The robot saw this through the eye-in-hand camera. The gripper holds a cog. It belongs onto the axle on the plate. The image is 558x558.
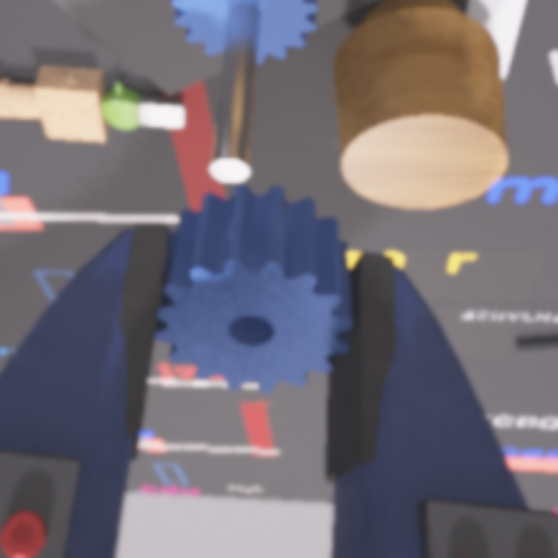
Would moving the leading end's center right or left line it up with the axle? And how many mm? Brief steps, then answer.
Leading end at (257, 252), axle at (229, 170)
Gap along the axis ≈ 14.6 mm
Pushed straight on, it lands at (262, 176)
Its miss has a component of 33.7 px right
Scale that way ≈ 5.85 px/mm
Offset = 33.7 / 5.85 = 5.8 mm
Answer: left, 5.8 mm
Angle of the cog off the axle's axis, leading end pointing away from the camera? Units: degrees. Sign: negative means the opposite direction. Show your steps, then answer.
If it were straight, the cog would be seen about 62° from end-on
It's seen about 45° from end-on
Its tail end leans 62 - 45 = 17° closer to the camera, so its leading end points farther from the camera
Answer: 17
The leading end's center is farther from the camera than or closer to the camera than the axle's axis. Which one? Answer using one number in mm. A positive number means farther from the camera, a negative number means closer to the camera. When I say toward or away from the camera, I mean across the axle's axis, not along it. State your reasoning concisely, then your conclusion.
Leading end at (257, 252), axle at (229, 170)
Gap along the axis ≈ 14.6 mm
Pushed straight on, it lands at (262, 176)
Its miss has a component of 2.9 px farther from the camera
Scale that way ≈ 3.26 px/mm
Offset = 2.9 / 3.26 = 0.9 mm
Answer: 0.9
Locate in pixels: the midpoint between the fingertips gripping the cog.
(256, 263)
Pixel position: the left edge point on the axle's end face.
(210, 169)
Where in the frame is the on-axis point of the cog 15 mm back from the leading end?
(252, 325)
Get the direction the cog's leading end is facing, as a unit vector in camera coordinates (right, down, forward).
[0.07, -0.59, 0.81]
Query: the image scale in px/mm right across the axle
5.9
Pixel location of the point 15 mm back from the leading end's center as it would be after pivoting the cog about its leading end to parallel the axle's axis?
(251, 341)
